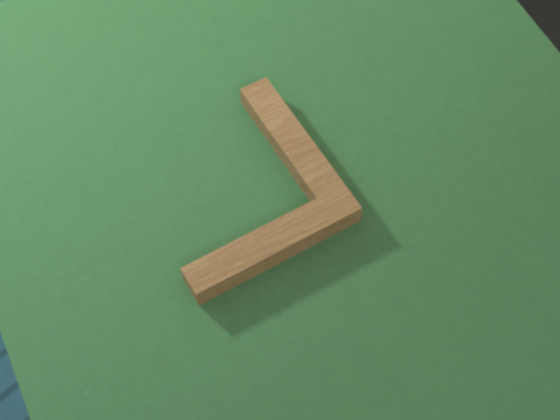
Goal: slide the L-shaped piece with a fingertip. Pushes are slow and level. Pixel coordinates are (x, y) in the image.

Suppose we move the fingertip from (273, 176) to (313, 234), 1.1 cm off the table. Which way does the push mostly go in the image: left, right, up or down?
down

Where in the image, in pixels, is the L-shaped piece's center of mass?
(281, 194)

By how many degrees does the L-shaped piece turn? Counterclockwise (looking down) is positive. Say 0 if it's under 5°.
0
